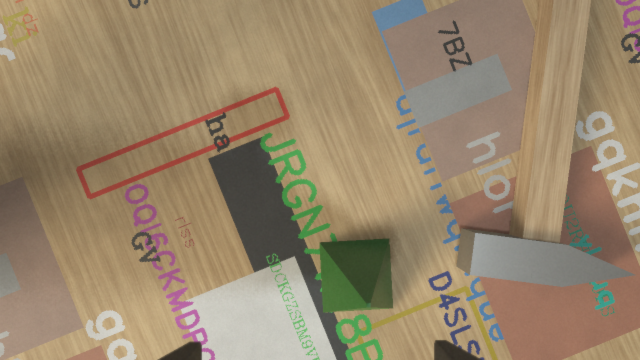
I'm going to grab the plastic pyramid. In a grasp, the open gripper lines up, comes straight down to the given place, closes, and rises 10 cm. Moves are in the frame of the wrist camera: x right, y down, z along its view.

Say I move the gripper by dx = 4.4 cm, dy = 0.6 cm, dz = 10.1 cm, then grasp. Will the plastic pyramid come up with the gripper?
Yes

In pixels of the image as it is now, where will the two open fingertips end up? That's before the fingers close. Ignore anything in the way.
(329, 296) and (465, 295)
